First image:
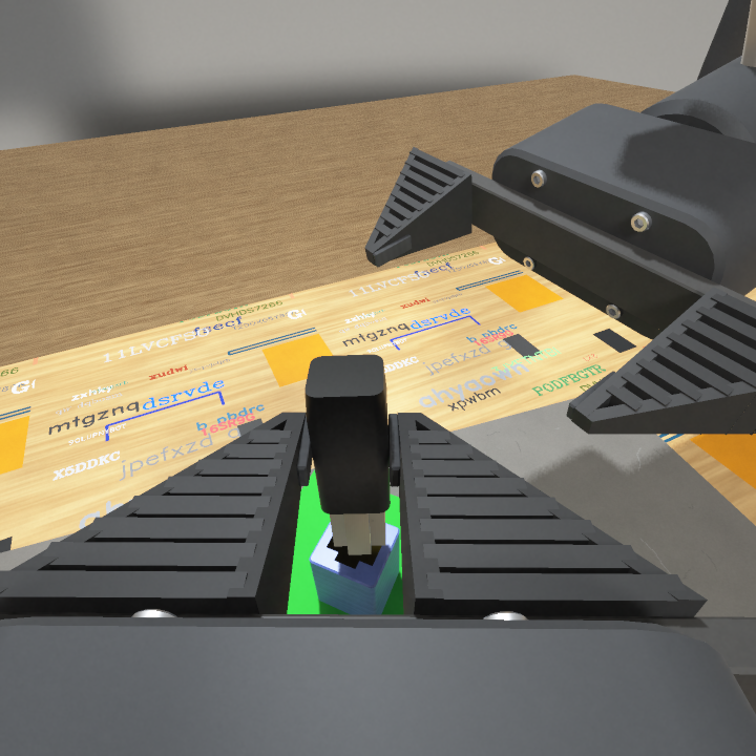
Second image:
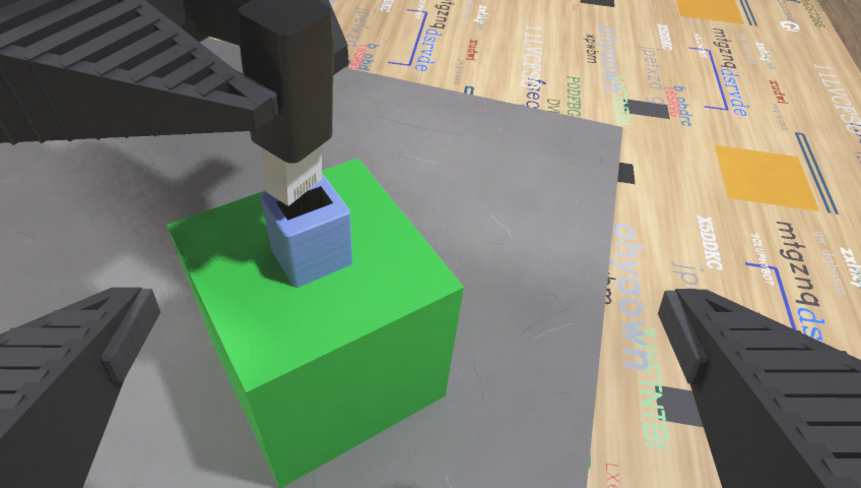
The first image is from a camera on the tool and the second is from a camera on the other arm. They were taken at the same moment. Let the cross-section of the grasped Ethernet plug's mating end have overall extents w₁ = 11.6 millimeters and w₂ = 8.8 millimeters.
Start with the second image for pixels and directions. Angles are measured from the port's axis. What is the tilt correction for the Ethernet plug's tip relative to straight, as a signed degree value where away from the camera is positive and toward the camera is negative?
-3°

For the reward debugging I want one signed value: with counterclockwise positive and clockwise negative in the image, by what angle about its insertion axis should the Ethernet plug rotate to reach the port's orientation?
-24°

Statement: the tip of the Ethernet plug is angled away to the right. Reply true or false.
false

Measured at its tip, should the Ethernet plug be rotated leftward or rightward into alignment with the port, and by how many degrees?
Rightward, 4°

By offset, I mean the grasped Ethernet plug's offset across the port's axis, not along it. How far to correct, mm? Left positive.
-1.8 mm
